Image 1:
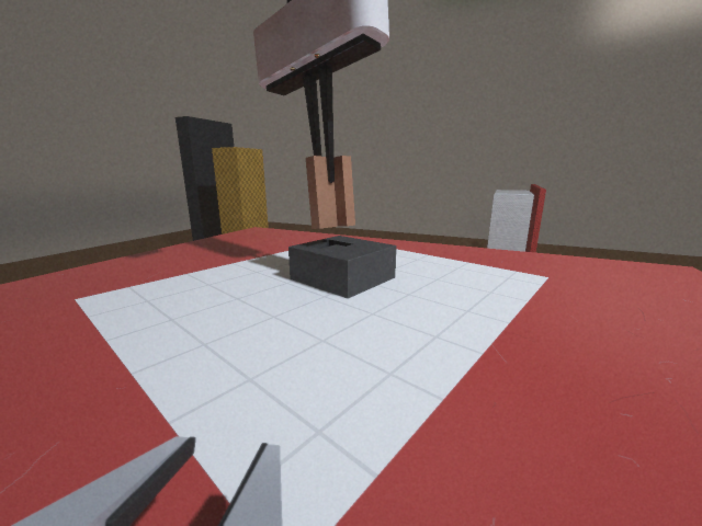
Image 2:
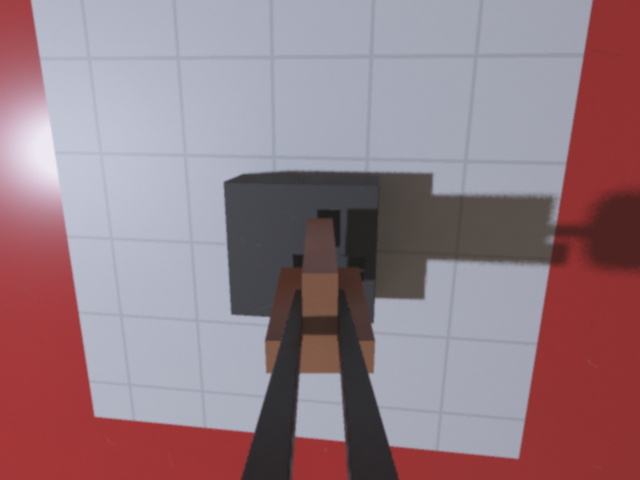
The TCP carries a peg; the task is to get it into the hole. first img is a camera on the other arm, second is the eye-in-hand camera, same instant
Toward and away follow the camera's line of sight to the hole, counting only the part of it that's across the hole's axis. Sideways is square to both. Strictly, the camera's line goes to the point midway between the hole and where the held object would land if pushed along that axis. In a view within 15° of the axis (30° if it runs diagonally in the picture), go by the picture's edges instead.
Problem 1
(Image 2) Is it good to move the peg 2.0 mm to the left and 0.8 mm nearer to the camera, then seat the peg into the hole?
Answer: Not yet. That move goes the wrong way. Swing the peg's rear end 8° to the left, pivoting on its leading end. Shift the peg 2.0 mm to the right and 0.8 mm nearer to the camera. Then slide it straight in.
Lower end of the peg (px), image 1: (329, 227)
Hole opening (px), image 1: (328, 244)
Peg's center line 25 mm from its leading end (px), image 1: (327, 202)
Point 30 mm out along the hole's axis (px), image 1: (327, 216)
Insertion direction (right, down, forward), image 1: [0.00, 0.96, 0.28]
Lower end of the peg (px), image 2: (320, 256)
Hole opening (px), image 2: (328, 245)
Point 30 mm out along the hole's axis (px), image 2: (321, 263)
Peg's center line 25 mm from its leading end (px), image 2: (320, 275)
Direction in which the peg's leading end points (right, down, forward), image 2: [0.00, -0.31, 0.95]
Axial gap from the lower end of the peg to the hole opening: 18.9 mm
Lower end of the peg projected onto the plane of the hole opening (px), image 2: (324, 245)
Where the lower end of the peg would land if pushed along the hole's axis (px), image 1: (329, 244)

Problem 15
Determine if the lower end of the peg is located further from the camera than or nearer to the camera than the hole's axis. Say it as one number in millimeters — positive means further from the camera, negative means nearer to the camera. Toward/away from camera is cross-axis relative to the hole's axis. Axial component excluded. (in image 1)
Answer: -1.5
